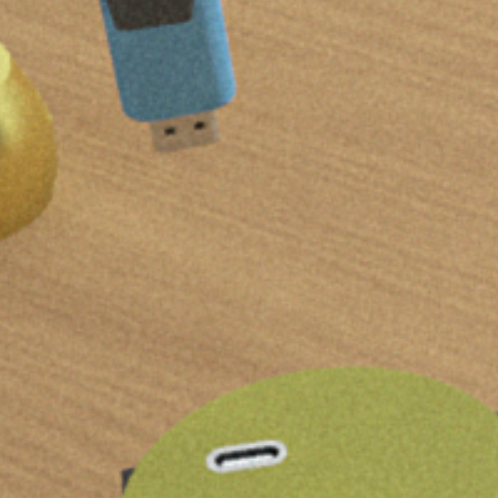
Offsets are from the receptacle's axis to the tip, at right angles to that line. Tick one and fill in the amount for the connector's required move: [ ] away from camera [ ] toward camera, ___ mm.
Toward camera, 10.2 mm
